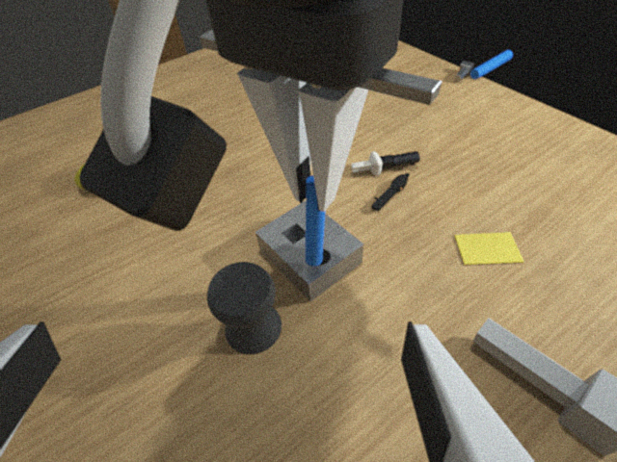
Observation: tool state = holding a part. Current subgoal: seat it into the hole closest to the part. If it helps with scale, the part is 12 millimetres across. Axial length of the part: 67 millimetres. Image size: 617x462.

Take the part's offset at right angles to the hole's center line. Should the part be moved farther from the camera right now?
Yes
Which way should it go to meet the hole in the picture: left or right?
Right
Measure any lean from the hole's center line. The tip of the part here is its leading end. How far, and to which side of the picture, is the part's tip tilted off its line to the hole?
5° to the left
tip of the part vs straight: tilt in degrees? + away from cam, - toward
-6°
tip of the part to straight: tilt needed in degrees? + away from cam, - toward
+6°
